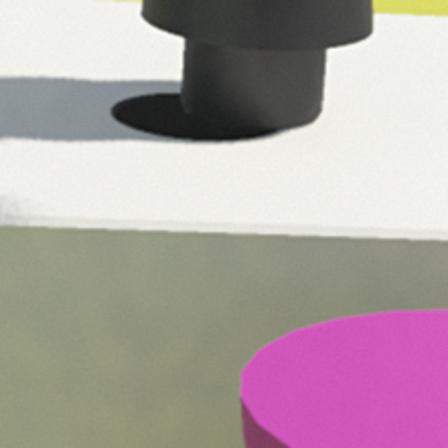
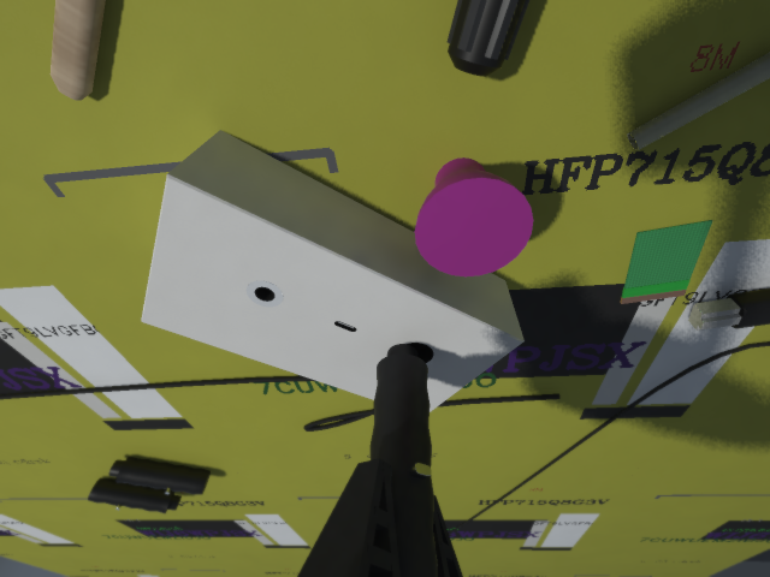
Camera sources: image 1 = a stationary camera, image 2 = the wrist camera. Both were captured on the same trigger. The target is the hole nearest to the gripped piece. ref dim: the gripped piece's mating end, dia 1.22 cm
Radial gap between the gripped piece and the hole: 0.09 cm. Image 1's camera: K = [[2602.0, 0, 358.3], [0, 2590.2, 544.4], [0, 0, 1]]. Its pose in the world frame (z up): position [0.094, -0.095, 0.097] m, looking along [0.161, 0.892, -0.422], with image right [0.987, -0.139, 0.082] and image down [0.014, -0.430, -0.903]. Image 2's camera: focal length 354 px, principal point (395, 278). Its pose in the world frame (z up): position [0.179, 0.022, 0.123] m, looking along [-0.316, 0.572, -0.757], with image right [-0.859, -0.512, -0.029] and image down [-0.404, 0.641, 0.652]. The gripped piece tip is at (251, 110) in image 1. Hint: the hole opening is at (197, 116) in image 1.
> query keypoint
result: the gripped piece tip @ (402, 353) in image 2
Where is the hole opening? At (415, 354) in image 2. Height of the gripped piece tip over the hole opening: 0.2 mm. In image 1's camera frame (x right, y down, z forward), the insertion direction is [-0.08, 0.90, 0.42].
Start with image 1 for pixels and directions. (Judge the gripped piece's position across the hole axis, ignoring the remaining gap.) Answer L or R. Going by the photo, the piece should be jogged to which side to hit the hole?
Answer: L
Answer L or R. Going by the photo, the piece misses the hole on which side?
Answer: R
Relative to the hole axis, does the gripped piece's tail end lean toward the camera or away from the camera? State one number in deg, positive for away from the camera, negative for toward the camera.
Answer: 0
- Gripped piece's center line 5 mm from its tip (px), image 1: (255, 53)
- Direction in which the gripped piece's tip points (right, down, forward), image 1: [-0.08, 0.90, 0.42]
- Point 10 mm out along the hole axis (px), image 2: (415, 376)
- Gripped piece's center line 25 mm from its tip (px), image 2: (401, 412)
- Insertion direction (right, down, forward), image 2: [0.03, -0.65, 0.76]
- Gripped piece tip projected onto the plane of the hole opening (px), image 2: (402, 352)
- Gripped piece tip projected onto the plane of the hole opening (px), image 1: (251, 112)
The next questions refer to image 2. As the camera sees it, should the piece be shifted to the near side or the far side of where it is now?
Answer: the far side
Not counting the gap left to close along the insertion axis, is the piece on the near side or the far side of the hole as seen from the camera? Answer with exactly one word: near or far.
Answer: near
